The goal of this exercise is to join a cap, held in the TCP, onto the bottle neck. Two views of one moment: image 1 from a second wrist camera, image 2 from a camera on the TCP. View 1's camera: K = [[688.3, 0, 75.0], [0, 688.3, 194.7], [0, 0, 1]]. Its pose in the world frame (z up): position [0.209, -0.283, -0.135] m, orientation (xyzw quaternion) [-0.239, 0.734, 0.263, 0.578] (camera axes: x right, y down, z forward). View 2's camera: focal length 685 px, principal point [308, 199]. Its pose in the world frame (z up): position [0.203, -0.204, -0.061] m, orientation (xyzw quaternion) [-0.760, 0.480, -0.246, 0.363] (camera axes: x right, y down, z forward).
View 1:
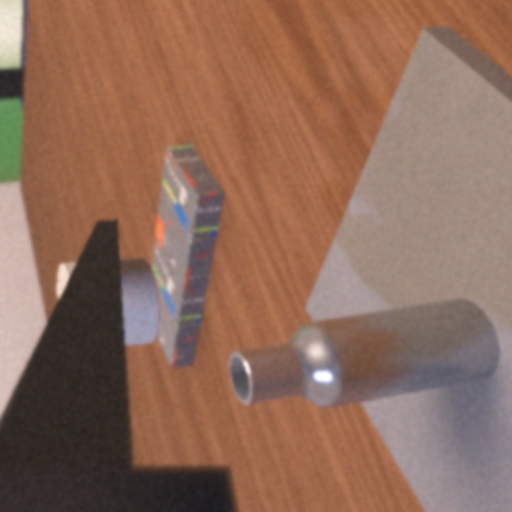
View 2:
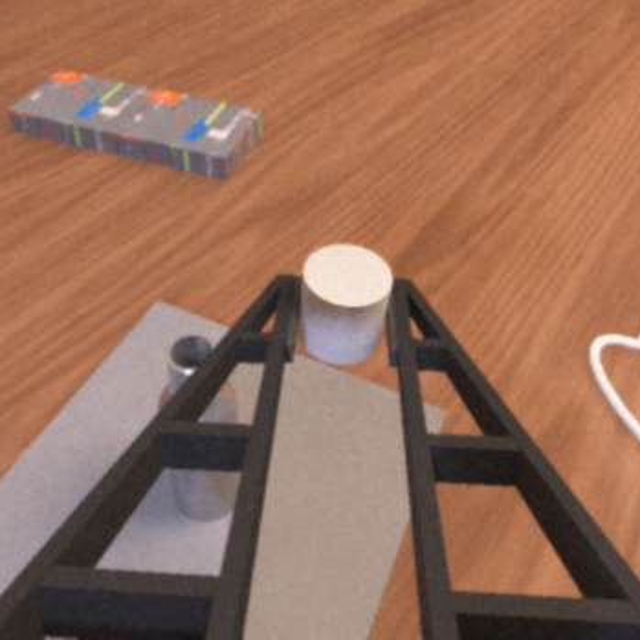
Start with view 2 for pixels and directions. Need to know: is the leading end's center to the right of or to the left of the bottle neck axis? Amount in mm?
right, 35 mm

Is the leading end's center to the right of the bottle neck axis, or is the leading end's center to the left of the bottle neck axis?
right

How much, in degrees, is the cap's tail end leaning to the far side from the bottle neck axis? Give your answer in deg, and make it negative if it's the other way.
1

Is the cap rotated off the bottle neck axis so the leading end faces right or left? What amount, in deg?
left, 3°

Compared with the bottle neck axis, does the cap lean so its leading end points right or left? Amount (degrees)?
left, 3°

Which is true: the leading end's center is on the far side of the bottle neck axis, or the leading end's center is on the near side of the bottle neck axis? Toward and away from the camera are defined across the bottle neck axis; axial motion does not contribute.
near side

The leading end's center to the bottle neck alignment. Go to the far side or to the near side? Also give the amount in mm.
far side, 23 mm
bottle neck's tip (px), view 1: [239, 378]
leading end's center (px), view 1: [146, 300]
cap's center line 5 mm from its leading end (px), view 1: [123, 302]
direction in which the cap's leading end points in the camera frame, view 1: [0.98, -0.05, 0.19]
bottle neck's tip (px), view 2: [191, 351]
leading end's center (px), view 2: [338, 332]
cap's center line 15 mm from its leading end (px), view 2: [346, 282]
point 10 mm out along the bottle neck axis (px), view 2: [188, 326]
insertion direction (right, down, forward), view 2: [-0.03, 0.79, 0.62]
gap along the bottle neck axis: 32 mm
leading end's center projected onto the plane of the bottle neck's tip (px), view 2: [331, 419]
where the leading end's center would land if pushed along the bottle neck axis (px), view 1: [284, 280]

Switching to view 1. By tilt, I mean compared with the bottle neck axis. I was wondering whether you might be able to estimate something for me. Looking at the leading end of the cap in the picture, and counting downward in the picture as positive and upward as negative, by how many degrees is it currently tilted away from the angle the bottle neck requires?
+3°

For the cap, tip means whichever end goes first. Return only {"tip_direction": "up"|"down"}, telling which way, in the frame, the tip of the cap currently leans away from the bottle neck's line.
{"tip_direction": "down"}
